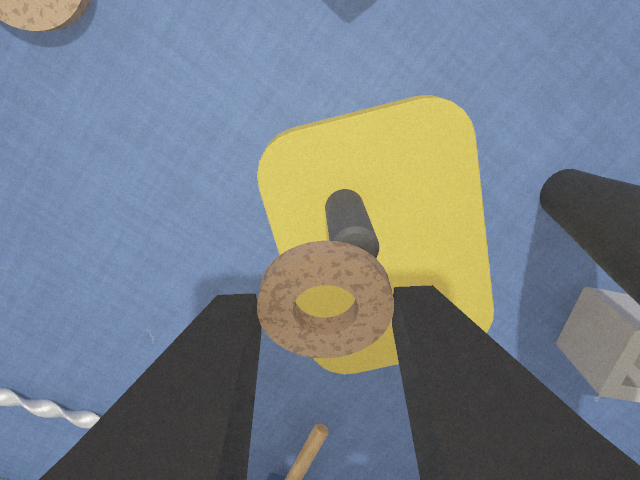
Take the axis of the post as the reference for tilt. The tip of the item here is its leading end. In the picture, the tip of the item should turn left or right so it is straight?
left

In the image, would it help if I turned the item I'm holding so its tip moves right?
No

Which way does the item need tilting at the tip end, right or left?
Left

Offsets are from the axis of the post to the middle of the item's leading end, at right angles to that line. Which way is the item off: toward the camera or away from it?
Away from the camera, 5.9 mm.

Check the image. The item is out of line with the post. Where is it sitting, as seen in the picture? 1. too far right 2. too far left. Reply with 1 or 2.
2

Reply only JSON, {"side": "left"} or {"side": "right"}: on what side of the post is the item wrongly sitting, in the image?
{"side": "left"}

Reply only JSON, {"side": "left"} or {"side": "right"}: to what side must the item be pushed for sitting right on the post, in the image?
{"side": "right"}

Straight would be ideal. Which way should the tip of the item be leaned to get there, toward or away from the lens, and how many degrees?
Away from the lens, 10°

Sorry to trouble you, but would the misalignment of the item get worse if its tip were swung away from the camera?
No

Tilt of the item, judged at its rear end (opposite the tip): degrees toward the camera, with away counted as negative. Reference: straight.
-10°
